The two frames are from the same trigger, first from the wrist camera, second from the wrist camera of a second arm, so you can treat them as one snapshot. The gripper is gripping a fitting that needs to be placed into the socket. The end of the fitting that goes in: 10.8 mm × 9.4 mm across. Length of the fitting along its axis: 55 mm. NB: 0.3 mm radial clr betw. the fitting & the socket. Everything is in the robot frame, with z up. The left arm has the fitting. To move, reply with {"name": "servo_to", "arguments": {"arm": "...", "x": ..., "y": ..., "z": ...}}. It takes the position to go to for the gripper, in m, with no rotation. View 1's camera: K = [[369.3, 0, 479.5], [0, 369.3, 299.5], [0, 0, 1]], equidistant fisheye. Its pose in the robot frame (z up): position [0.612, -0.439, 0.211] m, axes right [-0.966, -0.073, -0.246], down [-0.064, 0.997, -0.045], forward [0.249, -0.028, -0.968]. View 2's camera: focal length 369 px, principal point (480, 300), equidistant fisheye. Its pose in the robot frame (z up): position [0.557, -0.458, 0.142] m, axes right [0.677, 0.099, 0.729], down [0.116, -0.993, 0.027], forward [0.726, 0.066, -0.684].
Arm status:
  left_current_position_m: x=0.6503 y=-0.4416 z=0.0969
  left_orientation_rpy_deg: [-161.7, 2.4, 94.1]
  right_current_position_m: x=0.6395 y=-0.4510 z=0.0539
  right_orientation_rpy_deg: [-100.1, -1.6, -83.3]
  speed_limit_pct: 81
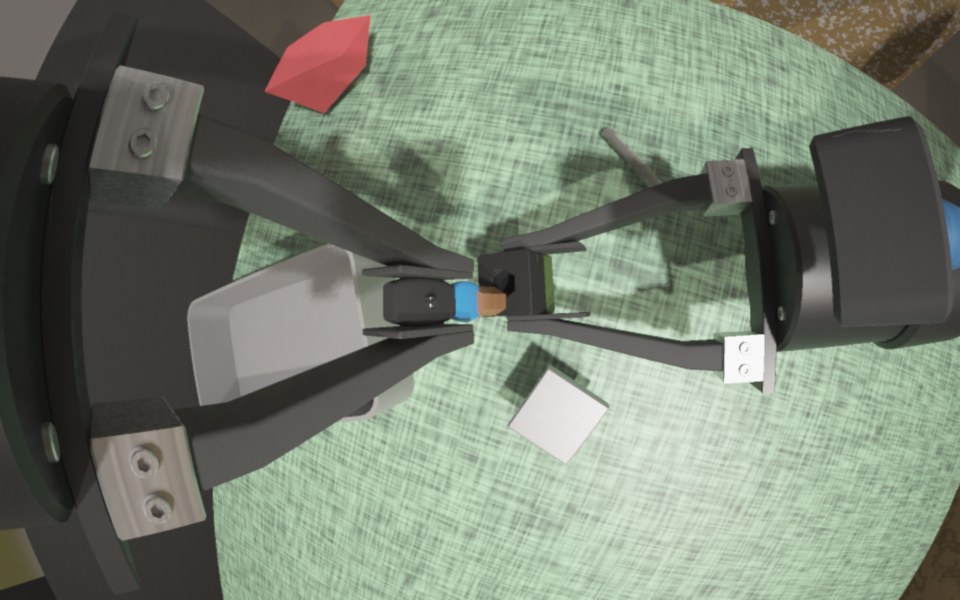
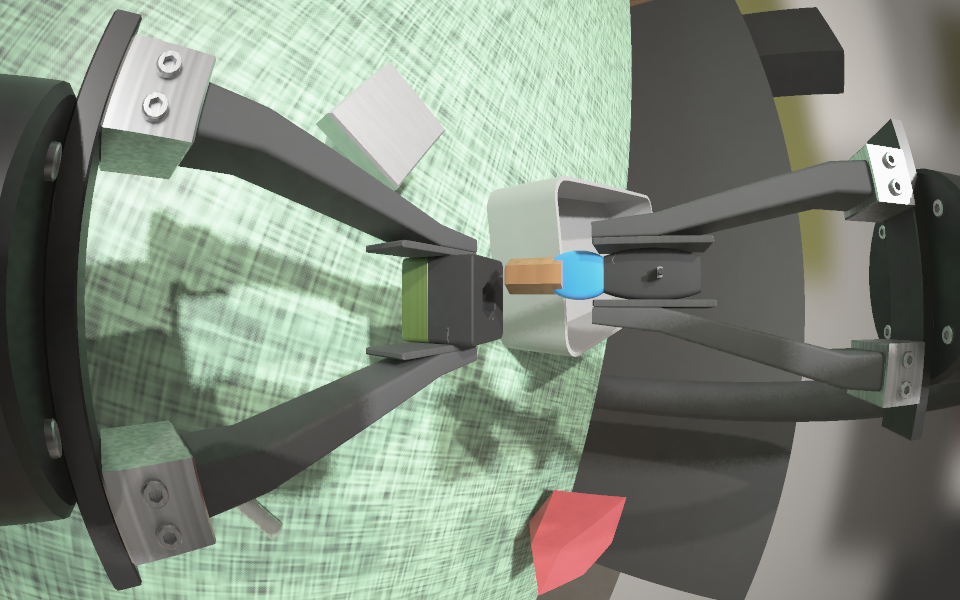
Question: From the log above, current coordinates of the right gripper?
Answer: x=0.6395 y=-0.4510 z=0.0539
